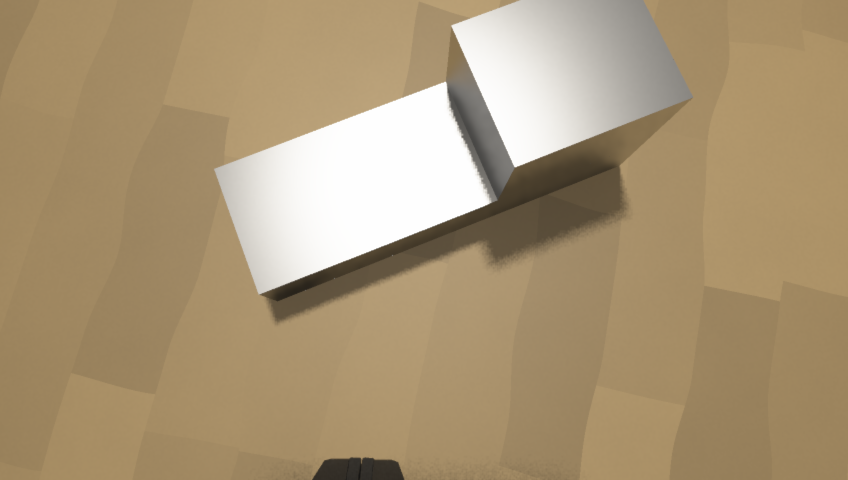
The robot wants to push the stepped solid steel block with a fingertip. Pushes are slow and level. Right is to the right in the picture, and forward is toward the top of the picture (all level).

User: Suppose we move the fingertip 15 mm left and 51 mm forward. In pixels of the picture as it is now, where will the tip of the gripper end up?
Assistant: (294, 207)

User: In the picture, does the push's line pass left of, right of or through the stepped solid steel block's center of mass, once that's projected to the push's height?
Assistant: Left of it

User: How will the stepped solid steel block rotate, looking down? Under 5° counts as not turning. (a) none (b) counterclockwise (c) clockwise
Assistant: c
